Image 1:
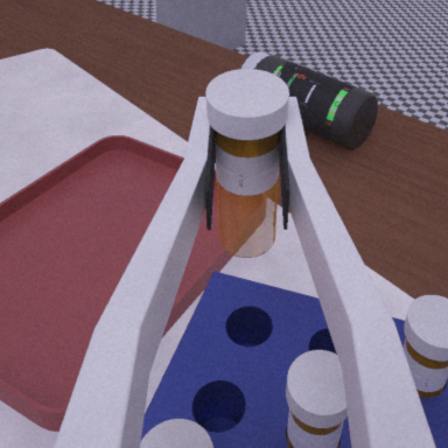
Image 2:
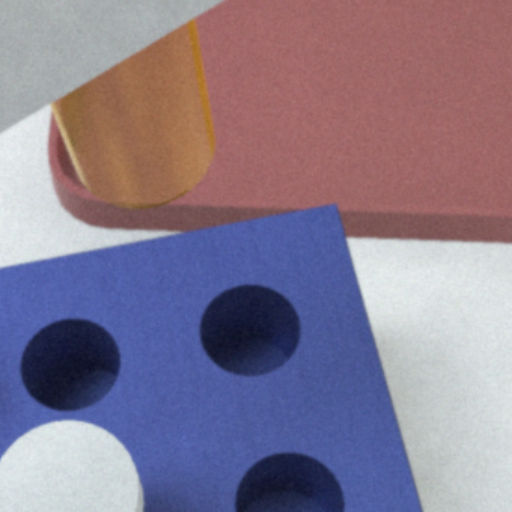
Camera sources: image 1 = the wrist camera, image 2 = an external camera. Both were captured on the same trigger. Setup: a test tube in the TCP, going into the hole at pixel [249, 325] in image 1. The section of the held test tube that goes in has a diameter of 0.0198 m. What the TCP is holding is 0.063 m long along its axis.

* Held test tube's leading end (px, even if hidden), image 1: x=247, y=237
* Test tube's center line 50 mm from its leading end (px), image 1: x=247, y=126
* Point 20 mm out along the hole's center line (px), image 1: x=250, y=296
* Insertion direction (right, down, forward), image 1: [-0.05, 0.83, 0.56]
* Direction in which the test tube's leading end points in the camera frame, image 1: [-0.04, 0.79, 0.61]
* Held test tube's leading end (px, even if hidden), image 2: x=145, y=150
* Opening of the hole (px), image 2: x=249, y=329
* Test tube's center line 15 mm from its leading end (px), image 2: x=125, y=81
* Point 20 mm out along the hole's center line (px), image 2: x=249, y=284
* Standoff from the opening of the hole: 70.7 mm
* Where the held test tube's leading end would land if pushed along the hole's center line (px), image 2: x=180, y=354
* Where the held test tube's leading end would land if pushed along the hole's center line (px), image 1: x=243, y=356
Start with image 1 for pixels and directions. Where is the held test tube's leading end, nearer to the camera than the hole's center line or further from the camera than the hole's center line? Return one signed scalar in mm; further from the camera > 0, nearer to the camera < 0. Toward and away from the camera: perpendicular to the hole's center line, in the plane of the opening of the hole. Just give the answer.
-15.1
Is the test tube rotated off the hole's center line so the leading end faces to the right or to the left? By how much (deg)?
Right, 1 degree
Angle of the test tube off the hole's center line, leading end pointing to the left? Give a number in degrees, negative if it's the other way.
-1
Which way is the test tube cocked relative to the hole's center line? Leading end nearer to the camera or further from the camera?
Further
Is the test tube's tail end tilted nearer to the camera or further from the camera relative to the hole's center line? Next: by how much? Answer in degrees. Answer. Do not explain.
Nearer, 3 degrees
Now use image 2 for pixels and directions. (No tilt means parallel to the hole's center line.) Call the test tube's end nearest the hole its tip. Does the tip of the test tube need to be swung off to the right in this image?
No.
